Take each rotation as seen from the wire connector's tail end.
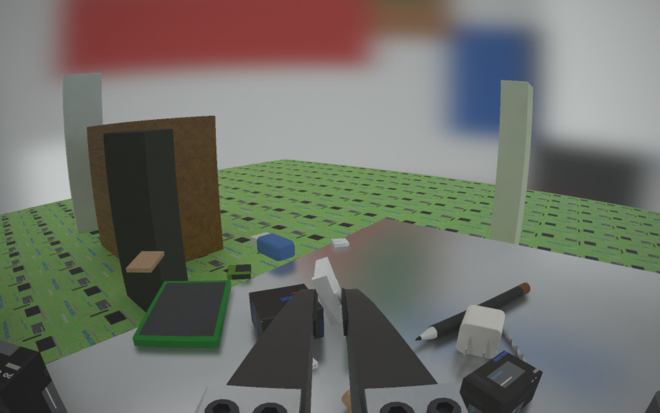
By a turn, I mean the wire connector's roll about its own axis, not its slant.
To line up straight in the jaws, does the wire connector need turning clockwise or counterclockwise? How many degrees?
19.9 deg clockwise
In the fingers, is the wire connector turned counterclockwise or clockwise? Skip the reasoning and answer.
counterclockwise
